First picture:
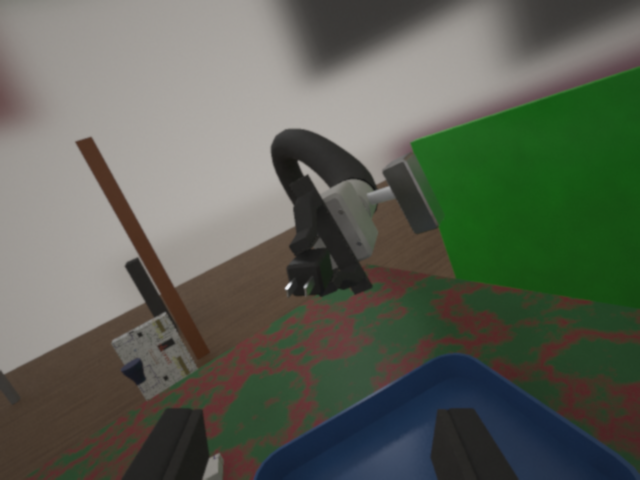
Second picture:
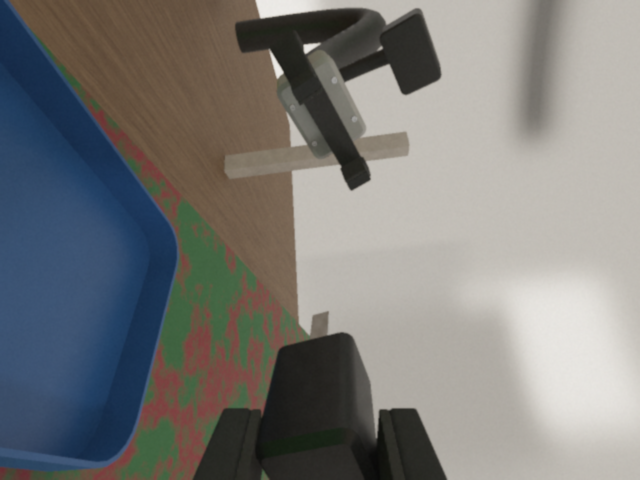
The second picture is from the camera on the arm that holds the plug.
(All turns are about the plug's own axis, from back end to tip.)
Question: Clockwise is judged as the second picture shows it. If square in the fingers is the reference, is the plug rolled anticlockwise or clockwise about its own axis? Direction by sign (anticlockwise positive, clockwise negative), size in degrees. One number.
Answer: 19
